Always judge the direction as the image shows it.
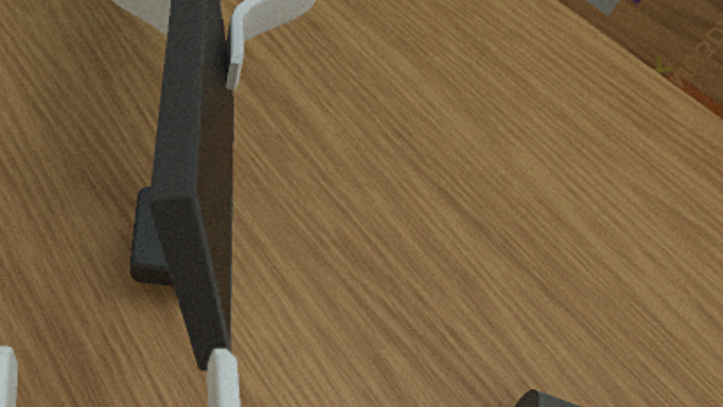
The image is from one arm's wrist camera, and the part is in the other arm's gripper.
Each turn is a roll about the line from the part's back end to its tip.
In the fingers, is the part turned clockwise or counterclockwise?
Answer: counterclockwise
